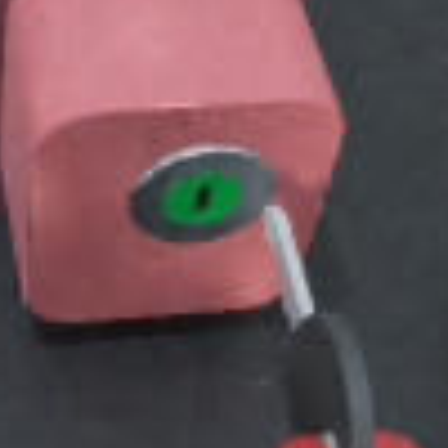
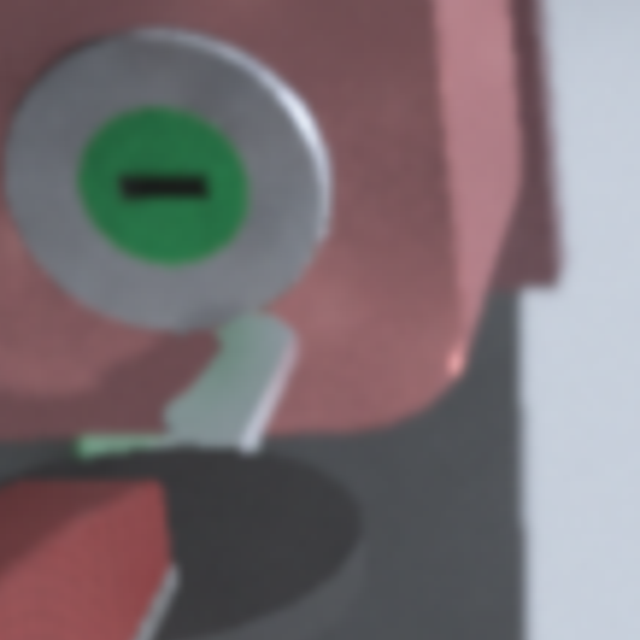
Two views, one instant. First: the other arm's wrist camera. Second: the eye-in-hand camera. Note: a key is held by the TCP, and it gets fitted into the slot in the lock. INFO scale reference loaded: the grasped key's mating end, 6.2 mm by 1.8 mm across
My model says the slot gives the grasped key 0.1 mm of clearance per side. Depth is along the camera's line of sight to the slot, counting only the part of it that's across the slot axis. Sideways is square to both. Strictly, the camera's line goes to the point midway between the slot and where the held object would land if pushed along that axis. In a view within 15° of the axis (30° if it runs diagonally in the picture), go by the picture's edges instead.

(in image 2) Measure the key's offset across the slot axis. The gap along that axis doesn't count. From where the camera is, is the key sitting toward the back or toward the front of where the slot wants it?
back
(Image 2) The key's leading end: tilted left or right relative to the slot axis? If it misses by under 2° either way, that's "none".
none
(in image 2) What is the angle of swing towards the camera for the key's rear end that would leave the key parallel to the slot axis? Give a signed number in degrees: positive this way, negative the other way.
-1
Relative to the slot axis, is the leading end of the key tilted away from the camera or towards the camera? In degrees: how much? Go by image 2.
Away, 1°
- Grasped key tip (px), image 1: [269, 209]
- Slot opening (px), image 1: [202, 198]
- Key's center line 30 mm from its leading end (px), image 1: [320, 385]
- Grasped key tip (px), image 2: [259, 326]
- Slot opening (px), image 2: [163, 186]
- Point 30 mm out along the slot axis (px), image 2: [50, 369]
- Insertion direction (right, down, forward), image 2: [0.00, -0.39, 0.92]
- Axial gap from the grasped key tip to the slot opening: 9.0 mm
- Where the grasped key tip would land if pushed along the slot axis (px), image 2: [285, 274]
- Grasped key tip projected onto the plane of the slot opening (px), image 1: [255, 162]
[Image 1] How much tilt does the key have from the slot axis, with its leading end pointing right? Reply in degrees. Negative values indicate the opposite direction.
1
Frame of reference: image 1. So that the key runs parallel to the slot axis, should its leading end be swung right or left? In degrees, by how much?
Left, 1°
